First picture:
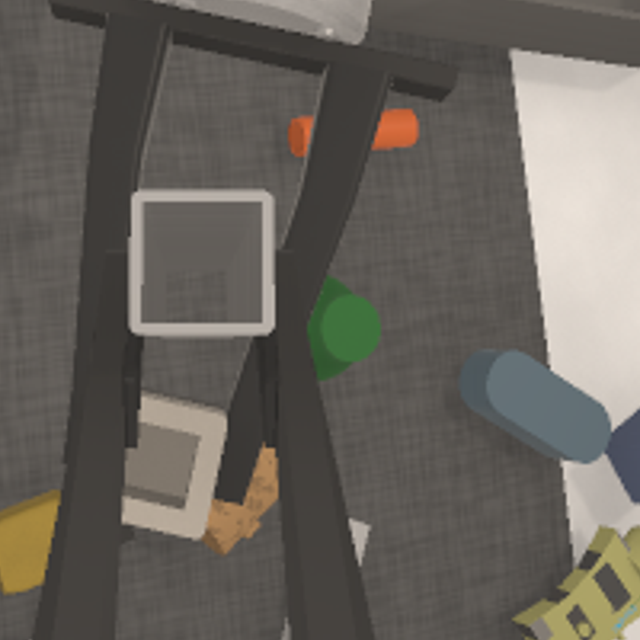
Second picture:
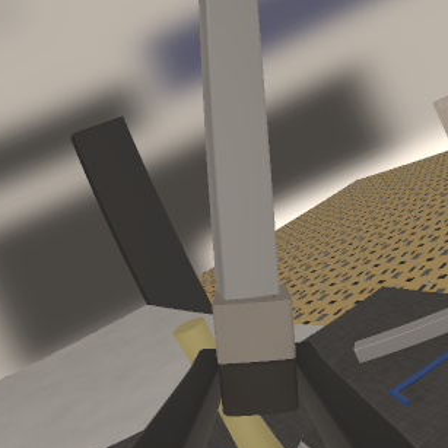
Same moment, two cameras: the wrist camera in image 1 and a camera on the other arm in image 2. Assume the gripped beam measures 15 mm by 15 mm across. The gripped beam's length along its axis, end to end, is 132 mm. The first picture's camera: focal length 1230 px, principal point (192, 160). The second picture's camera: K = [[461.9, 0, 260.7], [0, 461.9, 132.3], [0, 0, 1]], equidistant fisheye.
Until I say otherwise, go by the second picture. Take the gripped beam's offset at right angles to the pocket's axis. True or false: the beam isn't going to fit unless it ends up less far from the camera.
False
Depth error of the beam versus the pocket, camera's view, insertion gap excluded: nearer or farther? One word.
nearer
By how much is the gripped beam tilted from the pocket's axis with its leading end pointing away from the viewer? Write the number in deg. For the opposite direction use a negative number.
0
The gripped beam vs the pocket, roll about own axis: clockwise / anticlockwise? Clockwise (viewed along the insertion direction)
anticlockwise
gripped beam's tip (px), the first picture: (197, 301)
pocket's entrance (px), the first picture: (155, 464)
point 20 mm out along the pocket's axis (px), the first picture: (152, 474)
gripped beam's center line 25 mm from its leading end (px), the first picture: (197, 297)
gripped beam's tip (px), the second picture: (247, 291)
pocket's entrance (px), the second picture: (251, 294)
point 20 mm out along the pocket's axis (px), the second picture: (247, 238)
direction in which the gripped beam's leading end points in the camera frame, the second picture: [0.07, 0.99, -0.12]
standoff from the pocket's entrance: 0.0087 m
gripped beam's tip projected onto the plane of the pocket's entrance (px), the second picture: (249, 321)
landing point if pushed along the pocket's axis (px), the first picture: (197, 302)
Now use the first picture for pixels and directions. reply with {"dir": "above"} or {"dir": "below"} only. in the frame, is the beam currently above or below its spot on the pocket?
{"dir": "above"}
